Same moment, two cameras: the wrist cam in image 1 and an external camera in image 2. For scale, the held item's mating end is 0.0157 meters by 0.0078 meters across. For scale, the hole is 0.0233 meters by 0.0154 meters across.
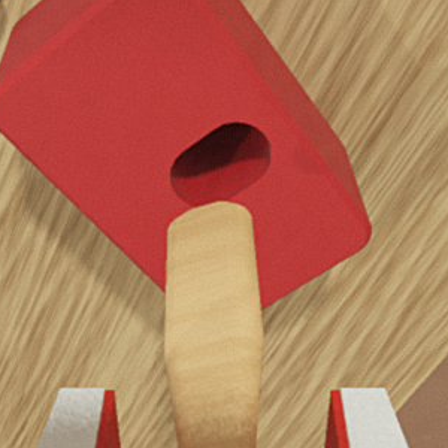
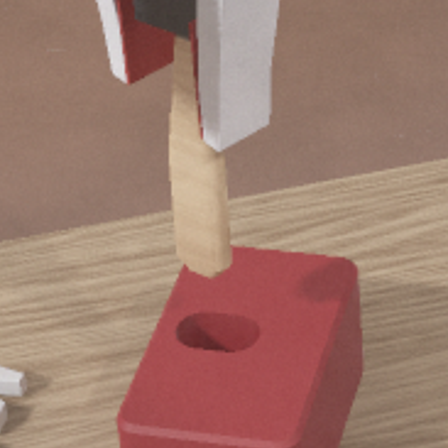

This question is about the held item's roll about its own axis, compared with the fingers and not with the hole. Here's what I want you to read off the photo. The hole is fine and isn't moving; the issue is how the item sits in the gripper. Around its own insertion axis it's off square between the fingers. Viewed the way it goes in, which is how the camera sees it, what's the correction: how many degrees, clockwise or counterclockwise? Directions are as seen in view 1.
17 degrees clockwise
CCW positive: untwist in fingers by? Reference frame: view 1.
-17°
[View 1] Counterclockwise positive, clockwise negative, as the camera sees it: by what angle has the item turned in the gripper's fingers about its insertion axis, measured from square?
17°
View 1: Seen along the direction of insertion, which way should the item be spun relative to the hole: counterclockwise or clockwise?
It should be spun counterclockwise.
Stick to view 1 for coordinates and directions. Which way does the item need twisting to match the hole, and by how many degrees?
Counterclockwise, 20°
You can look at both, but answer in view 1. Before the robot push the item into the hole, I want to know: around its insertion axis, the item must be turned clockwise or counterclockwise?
Counterclockwise
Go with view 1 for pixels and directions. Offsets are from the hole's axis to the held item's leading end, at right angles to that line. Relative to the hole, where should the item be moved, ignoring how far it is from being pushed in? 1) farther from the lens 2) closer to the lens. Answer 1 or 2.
1
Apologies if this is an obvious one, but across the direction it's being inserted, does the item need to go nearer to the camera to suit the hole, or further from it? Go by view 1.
further
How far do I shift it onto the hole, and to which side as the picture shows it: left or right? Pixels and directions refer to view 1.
3.0 mm to the right
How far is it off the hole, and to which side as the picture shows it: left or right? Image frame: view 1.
3.0 mm to the left
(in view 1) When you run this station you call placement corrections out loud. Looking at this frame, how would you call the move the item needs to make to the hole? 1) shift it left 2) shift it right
2
